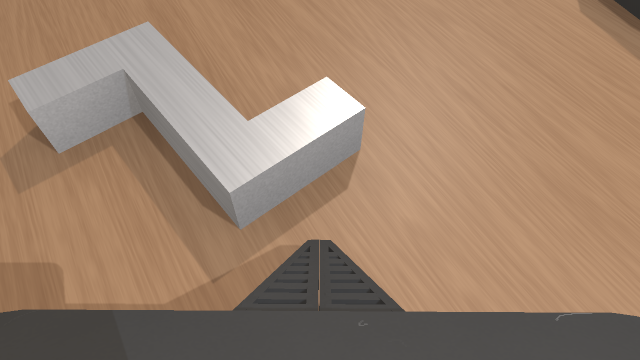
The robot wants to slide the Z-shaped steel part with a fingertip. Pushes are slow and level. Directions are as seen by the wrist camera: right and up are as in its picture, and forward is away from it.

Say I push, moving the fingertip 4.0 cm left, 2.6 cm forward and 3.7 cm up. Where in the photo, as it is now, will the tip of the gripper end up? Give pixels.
[227, 156]

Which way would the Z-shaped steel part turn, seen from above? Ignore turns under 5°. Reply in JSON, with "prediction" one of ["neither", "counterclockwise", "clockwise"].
{"prediction": "neither"}
